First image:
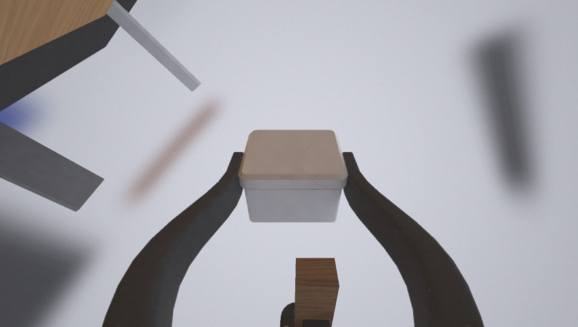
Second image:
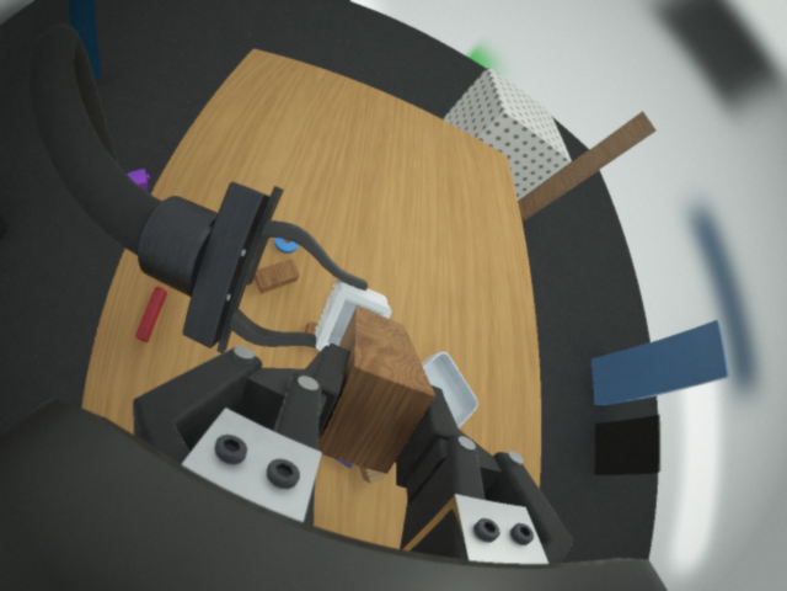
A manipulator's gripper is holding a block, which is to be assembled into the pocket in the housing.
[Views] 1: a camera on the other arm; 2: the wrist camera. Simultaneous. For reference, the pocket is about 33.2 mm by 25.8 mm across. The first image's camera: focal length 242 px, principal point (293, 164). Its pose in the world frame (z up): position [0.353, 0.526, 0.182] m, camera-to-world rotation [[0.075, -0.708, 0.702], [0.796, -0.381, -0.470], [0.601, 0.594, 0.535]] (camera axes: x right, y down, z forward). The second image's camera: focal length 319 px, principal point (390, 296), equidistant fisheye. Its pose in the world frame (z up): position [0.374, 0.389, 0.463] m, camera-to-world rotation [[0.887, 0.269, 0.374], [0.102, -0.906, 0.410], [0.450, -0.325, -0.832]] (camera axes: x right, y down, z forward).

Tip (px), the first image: (316, 270)
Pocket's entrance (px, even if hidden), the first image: (293, 195)
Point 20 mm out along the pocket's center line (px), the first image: (293, 218)
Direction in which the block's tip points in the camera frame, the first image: [0.01, -0.85, -0.53]
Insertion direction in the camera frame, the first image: [0.00, -0.79, -0.62]
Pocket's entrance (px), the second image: (353, 329)
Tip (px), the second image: (366, 344)
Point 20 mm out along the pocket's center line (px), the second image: (356, 340)
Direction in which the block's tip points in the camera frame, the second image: [-0.09, -0.21, 0.97]
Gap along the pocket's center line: 71 mm
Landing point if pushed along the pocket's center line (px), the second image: (353, 302)
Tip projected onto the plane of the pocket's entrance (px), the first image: (324, 204)

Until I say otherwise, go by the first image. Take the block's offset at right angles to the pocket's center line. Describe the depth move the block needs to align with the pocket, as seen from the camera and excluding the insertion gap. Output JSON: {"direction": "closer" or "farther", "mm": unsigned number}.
{"direction": "farther", "mm": 6}

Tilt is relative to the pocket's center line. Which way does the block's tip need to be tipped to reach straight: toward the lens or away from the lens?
Toward the lens, by 6°.

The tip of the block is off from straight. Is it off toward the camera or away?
away

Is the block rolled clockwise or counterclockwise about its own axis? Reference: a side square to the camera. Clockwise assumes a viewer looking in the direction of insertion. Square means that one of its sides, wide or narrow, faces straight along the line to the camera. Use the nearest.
Clockwise

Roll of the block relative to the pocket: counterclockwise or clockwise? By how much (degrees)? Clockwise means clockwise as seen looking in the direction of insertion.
0 degrees

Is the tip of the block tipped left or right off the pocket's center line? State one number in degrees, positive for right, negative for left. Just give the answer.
0

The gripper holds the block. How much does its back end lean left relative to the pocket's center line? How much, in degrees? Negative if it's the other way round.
0

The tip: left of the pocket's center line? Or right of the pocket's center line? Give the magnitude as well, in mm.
18 mm right

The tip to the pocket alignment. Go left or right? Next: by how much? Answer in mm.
18 mm left

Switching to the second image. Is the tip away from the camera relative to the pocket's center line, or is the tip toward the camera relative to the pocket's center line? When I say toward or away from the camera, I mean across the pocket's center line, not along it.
Toward

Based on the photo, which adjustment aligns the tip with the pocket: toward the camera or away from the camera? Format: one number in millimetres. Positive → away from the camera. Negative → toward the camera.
18
